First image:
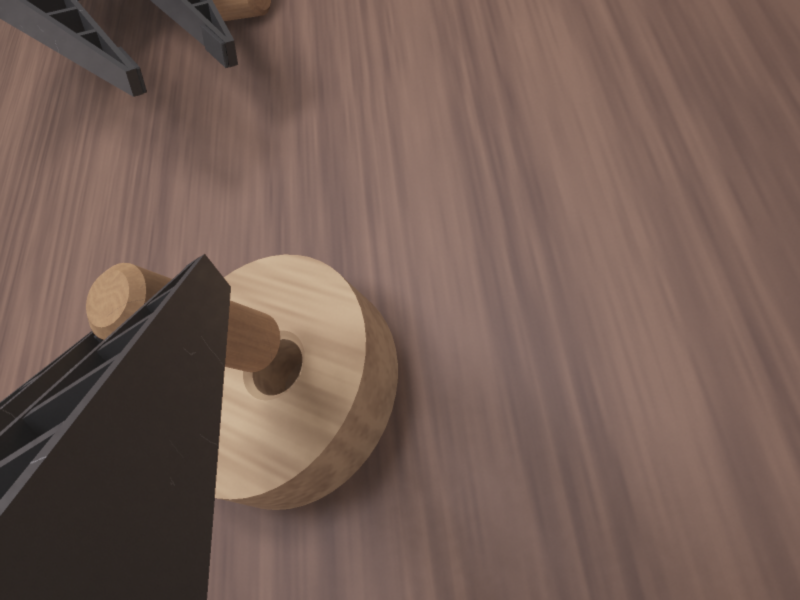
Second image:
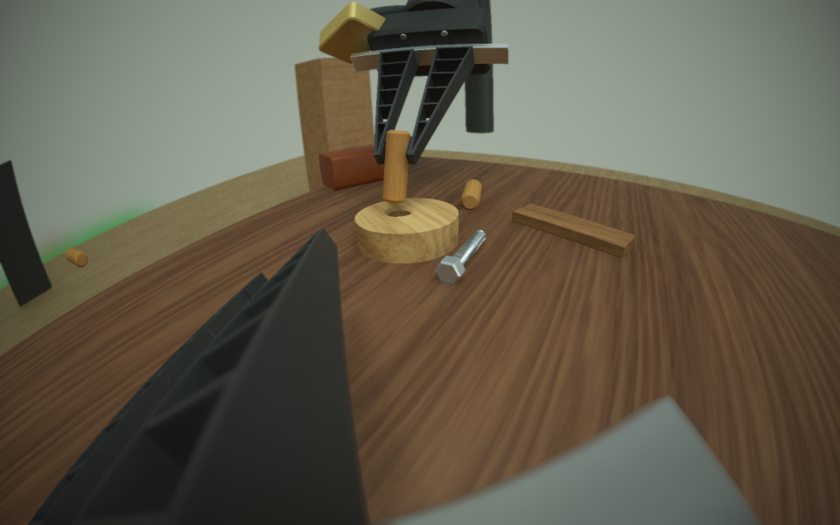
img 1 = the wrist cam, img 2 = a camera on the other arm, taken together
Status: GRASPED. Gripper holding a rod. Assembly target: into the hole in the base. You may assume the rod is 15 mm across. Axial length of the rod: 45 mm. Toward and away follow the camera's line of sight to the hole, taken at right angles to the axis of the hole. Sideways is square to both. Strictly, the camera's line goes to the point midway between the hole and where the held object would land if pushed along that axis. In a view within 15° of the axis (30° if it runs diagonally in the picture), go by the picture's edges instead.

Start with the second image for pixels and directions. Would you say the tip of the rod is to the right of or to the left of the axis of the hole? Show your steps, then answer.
Tip at (394, 201), hole at (399, 211)
Gap along the axis ≈ 7.6 mm
Pushed straight in, it lands at (395, 212)
Its miss has a component of 4.1 px to the left
Scale that way ≈ 1.54 px/mm
Offset = 4.1 / 1.54 = 2.7 mm
Answer: Left

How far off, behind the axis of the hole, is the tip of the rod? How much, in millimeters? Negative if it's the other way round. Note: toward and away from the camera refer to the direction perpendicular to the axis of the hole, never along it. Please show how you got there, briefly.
The second image: tip at (394, 201), hole at (399, 211)
The first image: tip at (260, 343), hole at (273, 364)
Let g be the gap along the axis, d the offset away from the second image's camera, and s the offset to the right in the second image
s ≈ -2.6 mm
In the second image it looks 6.7 mm out along the axis: 0.94 g + 0.33 d = 6.7
In the first image it looks 5.4 mm out along the axis: 0.66 g - 0.72 d + 0.21 s = 5.4
Solving: g = 7.6 mm, d = -1.3 mm
Answer: -1.3

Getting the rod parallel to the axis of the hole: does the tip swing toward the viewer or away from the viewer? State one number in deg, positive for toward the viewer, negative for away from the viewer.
-7

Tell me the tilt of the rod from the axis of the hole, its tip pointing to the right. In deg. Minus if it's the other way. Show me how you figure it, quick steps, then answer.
Tip at (394, 201)
30 mm back along its center line: (397, 154)
If it were straight, that would be at (390, 155)
The difference has a component of 6.3 px to the right
At about 1.62 px/mm, that's 6.3 / 1.62 = 3.9 mm
Its back end leans asin(3.9 / 30) = 7° that way, so its tip points to the left
Answer: -7
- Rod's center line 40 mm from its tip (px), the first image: (130, 305)
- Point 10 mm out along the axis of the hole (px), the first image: (249, 351)
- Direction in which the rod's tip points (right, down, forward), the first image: [0.42, 0.25, 0.87]
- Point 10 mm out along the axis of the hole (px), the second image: (398, 197)
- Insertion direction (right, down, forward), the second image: [0.05, 0.89, 0.46]
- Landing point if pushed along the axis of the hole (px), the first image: (277, 353)

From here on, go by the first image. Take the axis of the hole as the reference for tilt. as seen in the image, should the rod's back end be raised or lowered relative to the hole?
it should be raised.

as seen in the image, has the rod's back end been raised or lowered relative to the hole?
it's been lowered.
